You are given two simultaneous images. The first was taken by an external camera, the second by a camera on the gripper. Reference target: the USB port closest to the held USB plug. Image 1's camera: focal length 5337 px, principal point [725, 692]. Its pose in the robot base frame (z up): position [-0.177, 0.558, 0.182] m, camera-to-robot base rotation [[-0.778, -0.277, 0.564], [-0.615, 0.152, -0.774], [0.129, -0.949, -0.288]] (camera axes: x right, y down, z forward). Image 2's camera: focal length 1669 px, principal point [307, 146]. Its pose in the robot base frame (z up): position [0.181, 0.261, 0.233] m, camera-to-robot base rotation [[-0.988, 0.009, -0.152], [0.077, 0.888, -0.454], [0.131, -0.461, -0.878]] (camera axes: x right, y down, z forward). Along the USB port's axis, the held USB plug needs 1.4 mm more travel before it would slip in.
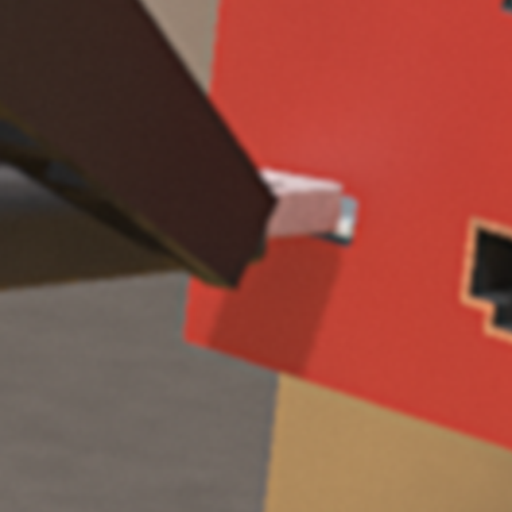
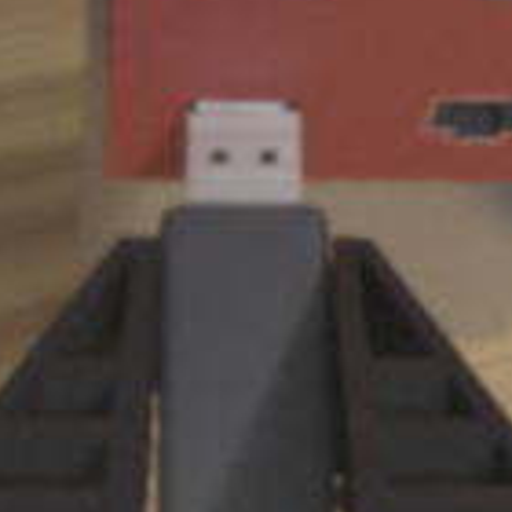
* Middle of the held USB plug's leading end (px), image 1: [298, 199]
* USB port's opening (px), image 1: [307, 210]
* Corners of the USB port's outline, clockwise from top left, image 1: [264, 171], [356, 199], [351, 248], [258, 220]
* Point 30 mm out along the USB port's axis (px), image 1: [86, 235]
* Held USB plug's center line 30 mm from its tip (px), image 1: [68, 222]
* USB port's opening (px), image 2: [241, 114]
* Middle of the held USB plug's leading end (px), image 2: [243, 120]
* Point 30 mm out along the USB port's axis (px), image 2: [255, 372]
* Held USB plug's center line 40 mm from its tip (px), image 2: [246, 479]
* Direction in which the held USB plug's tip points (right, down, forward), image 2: [-0.03, -0.89, 0.46]
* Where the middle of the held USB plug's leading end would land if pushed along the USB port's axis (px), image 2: [242, 109]
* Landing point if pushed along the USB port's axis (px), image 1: [308, 198]

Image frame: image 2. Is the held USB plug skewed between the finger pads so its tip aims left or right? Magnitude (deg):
Left, 1 deg

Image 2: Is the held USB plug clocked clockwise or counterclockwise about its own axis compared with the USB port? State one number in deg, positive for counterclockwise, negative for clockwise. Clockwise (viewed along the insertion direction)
6

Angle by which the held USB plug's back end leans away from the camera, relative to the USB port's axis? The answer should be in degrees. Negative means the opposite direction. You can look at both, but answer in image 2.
0

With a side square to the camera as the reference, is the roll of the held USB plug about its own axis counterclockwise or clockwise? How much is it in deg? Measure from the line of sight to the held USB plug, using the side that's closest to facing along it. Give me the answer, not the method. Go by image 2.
0 deg

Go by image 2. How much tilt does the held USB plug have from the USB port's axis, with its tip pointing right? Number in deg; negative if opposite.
2

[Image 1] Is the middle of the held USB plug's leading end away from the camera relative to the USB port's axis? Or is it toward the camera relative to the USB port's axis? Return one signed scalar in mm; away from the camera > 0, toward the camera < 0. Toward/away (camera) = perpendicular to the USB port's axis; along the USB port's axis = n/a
-0.3

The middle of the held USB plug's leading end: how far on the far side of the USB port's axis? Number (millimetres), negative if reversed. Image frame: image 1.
-0.3
